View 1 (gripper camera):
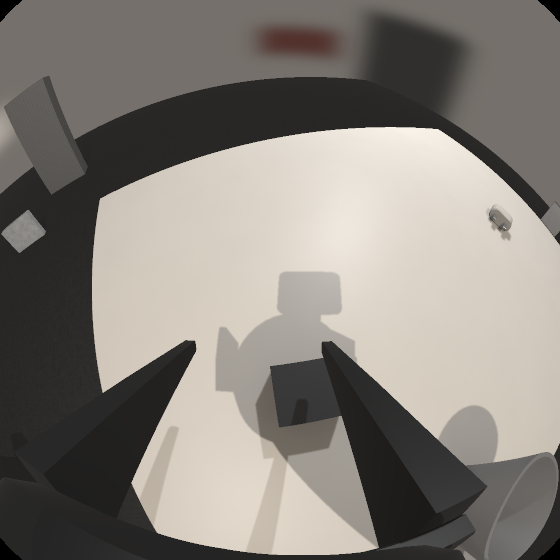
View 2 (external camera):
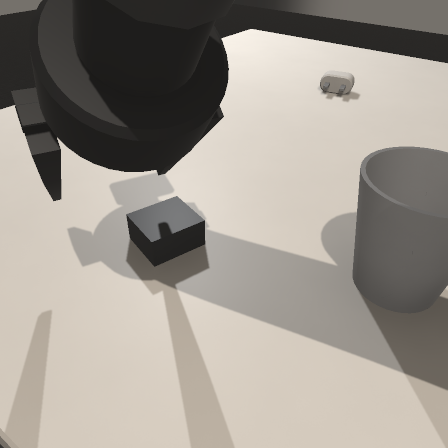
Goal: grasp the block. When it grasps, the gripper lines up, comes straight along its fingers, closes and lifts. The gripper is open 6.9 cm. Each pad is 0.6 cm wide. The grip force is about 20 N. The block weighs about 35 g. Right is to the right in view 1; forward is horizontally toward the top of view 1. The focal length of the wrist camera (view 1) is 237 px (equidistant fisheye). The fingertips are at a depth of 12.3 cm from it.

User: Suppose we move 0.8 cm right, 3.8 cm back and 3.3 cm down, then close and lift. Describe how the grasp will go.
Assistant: A finger hits the block on the way in.

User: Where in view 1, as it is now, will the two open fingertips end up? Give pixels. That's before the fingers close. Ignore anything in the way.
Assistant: (218, 414) and (326, 414)

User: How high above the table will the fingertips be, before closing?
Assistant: 1.5 cm

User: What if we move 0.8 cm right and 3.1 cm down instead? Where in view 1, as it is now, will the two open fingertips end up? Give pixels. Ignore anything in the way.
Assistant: (221, 358) and (325, 358)

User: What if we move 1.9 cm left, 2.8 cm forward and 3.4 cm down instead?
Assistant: (191, 319) and (284, 321)

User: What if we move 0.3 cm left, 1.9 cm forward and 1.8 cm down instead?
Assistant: (204, 324) and (310, 324)

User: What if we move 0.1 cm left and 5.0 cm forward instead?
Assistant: (206, 270) and (313, 269)

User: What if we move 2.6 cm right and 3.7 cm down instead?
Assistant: (249, 361) and (348, 358)

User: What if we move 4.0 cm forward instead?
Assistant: (205, 282) and (316, 282)

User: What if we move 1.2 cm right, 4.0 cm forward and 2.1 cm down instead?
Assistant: (230, 298) and (329, 297)
